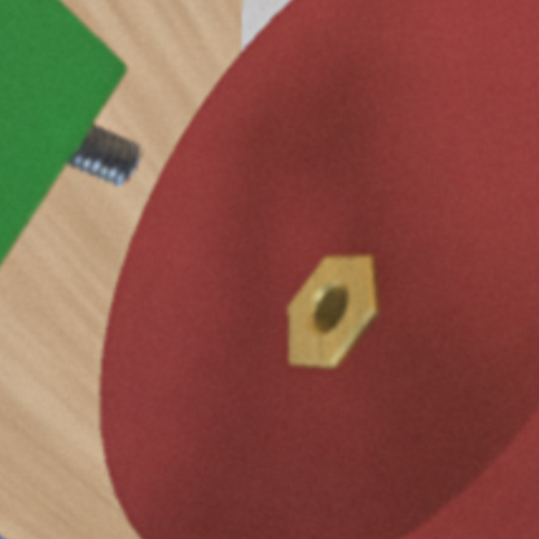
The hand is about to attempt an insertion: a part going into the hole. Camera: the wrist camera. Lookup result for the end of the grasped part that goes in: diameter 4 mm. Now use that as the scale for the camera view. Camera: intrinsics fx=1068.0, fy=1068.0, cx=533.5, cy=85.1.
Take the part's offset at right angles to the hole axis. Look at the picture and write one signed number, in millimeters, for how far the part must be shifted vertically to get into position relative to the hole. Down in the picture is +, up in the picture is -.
+3 mm
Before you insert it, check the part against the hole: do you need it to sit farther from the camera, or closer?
Closer
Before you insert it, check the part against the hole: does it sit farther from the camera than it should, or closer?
Farther
